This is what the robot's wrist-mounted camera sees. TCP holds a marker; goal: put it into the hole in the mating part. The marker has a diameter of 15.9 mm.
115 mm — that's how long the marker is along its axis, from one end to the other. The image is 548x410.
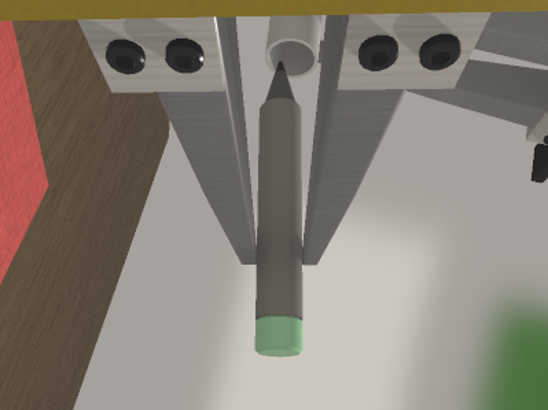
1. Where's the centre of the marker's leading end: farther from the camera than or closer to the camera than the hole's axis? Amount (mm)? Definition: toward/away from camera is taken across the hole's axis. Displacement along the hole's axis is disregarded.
closer, 3.0 mm
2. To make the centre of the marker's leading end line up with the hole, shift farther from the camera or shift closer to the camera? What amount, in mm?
farther, 3.0 mm
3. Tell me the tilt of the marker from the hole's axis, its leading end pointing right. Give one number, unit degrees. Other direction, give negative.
-5
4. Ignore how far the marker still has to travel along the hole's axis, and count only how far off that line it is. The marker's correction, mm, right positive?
4.1 mm
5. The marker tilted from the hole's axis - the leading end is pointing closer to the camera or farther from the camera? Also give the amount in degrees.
closer, 1 deg
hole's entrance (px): (291, 59)
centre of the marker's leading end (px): (280, 62)
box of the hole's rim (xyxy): [268, 41, 314, 75]
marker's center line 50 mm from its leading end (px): (279, 177)
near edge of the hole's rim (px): (293, 41)
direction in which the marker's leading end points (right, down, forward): [0.02, -0.96, 0.28]
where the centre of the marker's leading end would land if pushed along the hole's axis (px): (281, 52)
